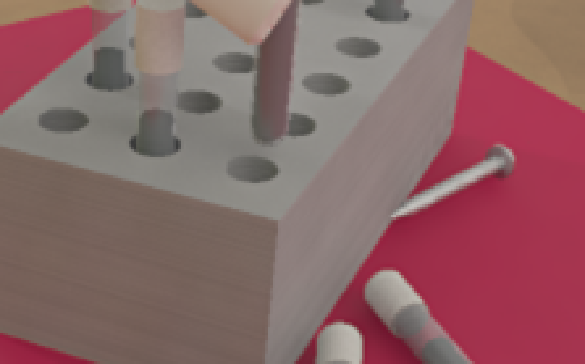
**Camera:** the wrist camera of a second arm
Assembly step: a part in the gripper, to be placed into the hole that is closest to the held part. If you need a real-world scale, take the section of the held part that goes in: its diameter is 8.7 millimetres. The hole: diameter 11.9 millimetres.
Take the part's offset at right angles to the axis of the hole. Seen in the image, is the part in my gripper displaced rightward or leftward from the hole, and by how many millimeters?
Rightward, 3 mm
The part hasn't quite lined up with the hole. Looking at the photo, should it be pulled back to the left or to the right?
It should be pulled back to the left.
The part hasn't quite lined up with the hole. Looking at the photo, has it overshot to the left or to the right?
It has overshot to the right.
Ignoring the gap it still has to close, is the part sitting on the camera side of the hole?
No
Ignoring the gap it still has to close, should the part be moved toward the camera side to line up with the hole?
Yes
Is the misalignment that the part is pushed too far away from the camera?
Yes
